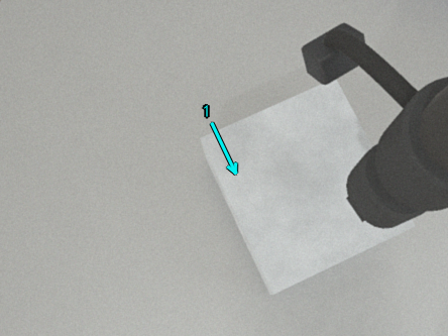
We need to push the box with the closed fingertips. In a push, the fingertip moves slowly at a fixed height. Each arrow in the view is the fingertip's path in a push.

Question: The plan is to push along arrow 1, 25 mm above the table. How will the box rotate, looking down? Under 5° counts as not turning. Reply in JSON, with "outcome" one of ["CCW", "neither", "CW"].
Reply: {"outcome": "CCW"}
